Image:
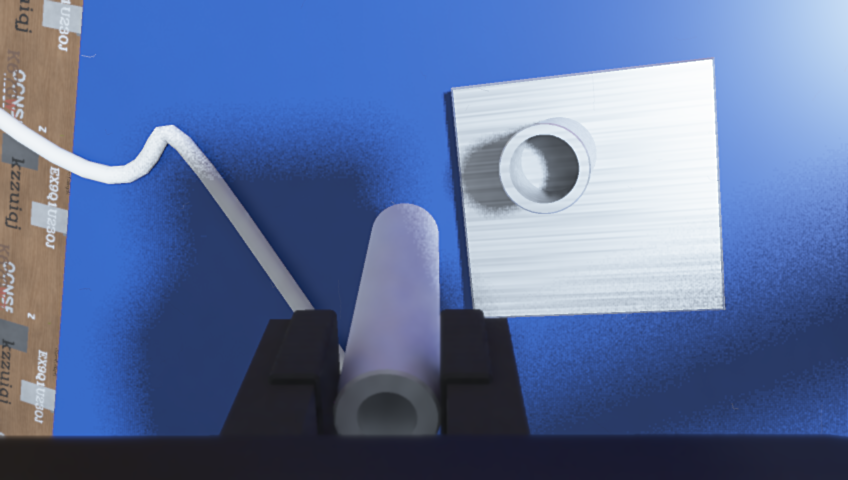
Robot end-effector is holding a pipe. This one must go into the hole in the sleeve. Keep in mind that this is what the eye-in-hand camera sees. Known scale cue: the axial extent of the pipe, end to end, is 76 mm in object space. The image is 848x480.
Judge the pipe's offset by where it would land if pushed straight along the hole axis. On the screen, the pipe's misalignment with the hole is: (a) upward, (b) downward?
(b) downward
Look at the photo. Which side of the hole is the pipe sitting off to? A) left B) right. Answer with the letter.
A
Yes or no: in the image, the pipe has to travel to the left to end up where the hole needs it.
No
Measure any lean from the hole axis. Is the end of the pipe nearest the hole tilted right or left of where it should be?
left
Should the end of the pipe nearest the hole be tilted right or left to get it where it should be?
right
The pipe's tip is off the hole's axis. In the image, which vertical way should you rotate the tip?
Down
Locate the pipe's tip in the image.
[405, 235]
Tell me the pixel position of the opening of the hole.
[543, 169]
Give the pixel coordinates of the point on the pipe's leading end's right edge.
[438, 233]
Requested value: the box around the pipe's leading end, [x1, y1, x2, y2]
[371, 203, 438, 265]
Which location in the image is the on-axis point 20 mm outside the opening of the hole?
[534, 178]
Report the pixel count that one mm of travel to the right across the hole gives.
4.2
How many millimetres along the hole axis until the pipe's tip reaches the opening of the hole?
Can't tell exactly from nearly end-on: roughly 3 to 23 mm. A side view would settle it.
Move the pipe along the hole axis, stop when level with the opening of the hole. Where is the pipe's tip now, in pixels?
[413, 229]
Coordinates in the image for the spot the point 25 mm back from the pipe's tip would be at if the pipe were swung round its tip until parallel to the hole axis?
[372, 256]
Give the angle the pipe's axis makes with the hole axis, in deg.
17
